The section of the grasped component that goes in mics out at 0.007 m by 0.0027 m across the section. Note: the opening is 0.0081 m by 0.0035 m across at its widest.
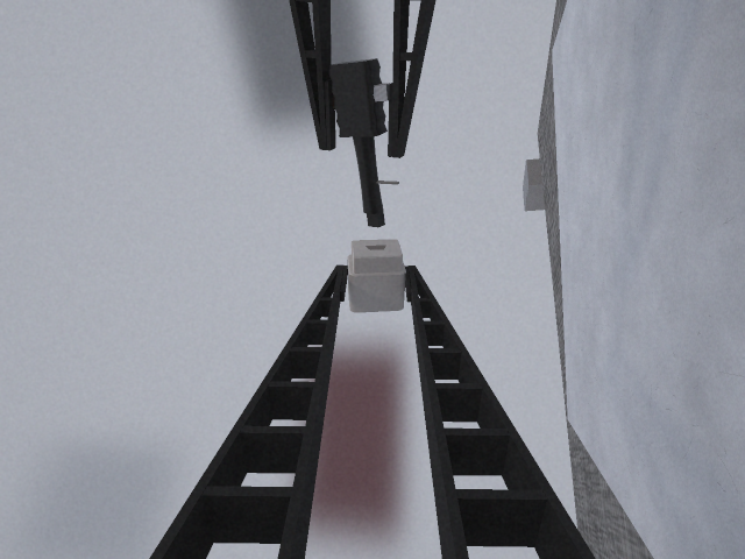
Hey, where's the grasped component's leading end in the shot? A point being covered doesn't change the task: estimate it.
(375, 225)
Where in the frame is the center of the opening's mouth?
(376, 247)
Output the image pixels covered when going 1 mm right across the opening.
2.7
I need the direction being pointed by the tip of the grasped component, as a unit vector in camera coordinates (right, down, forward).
[0.13, 0.87, 0.48]
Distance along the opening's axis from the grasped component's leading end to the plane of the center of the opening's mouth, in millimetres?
7.2 mm
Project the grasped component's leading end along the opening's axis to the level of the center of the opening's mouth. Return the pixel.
(375, 242)
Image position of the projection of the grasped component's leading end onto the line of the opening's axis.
(376, 230)
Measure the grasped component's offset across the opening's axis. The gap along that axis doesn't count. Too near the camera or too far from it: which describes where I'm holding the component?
Too far from it.
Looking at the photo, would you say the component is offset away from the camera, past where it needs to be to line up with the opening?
Yes
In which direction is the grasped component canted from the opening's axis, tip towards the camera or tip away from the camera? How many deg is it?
4° towards
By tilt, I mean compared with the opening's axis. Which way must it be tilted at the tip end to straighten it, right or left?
left
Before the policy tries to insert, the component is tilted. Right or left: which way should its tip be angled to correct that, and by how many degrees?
Left, 8 degrees
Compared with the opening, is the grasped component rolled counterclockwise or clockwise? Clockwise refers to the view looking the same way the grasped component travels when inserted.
Clockwise
